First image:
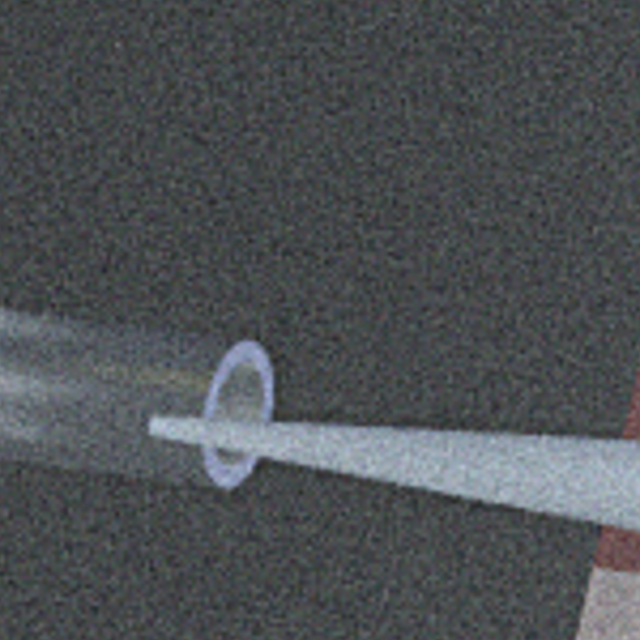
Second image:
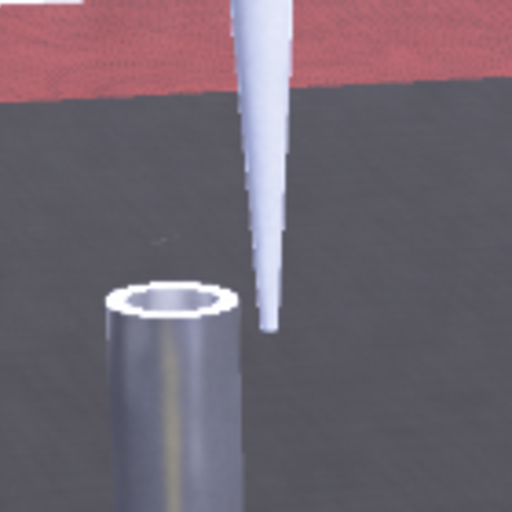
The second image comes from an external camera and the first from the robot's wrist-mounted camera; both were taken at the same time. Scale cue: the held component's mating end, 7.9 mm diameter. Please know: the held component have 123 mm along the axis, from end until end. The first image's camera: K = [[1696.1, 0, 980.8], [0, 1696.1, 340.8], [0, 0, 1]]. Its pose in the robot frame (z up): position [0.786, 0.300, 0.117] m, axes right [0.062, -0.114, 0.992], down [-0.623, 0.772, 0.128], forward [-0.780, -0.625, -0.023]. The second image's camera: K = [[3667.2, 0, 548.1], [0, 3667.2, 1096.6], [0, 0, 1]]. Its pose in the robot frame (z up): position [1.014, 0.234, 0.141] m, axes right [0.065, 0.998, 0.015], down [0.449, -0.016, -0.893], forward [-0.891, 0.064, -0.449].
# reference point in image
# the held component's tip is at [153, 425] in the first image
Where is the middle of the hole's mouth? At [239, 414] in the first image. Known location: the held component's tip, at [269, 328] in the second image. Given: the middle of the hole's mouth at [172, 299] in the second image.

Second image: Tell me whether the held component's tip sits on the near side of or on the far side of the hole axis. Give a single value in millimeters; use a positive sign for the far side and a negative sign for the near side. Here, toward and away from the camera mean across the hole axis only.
-11
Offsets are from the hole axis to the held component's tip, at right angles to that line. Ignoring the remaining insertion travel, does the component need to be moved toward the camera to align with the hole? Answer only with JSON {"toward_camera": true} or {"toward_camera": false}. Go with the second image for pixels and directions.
{"toward_camera": false}
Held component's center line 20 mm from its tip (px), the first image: [408, 456]
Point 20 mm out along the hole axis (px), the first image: [468, 444]
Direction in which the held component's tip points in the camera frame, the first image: [-0.99, -0.12, 0.03]
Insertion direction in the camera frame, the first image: [-0.99, -0.13, 0.02]
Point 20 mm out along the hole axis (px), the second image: [165, 87]
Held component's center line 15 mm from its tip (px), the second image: [265, 166]
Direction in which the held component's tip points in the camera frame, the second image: [-0.01, 0.89, 0.46]
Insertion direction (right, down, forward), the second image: [-0.01, 0.89, 0.45]
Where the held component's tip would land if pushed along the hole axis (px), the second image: [269, 330]
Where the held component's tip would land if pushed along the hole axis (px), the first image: [151, 425]
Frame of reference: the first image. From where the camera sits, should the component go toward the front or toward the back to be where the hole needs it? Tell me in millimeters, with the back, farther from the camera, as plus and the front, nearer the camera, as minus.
+14 mm
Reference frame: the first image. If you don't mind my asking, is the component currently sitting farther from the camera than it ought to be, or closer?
closer
